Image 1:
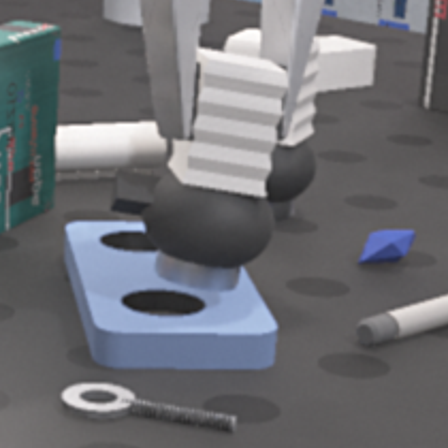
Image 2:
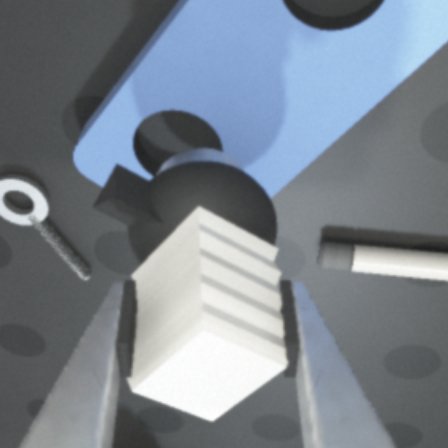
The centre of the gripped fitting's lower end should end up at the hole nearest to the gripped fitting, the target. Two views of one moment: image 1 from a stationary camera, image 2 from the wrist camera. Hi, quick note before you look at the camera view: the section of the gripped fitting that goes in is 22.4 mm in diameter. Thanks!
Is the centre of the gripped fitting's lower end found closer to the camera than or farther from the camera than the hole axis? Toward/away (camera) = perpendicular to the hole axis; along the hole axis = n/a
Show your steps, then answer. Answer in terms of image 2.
Image 2: tip at (200, 182), hole at (177, 149)
Image 1: tip at (195, 280), hole at (163, 302)
Let g be the gap along the axis, d the offset away from image 2's camera, and s the offset to the right in image 2
s ≈ 7.4 mm
In image 2 it looks 6.3 mm out along the axis: 0.61 g + 0.79 d - 0.03 s = 6.3
In image 1 it looks 6.4 mm out along the axis: 0.95 g - 0.26 d + 0.18 s = 6.4
Solving: g = 6.3 mm, d = 3.4 mm
Answer: Farther
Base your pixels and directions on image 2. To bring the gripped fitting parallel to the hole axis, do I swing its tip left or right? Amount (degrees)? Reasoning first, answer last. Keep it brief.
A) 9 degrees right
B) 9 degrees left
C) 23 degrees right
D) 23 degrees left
Tip at (200, 182)
50 mm back along its center line: (206, 345)
If it were straight, that would be at (167, 339)
The difference has a component of 39.7 px right
At about 4.96 px/mm, that's 39.7 / 4.96 = 8.0 mm
Its tail end leans asin(8.0 / 50) = 9° that way, so its tip points left
Answer: A
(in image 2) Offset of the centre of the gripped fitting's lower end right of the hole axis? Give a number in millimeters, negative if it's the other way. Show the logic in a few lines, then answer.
Tip at (200, 182), hole at (177, 149)
Gap along the axis ≈ 6.3 mm
Pushed straight in, it lands at (204, 166)
Its miss has a component of 29.9 px right
Scale that way ≈ 4.03 px/mm
Offset = 29.9 / 4.03 = 7.4 mm
Answer: 7.4
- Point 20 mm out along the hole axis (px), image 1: (167, 229)
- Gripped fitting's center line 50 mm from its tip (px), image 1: (233, 91)
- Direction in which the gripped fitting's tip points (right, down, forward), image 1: [-0.18, 0.95, 0.24]
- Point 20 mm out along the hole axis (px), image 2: (164, 201)
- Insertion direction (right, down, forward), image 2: [0.13, -0.74, 0.66]
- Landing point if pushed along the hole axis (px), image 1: (193, 302)
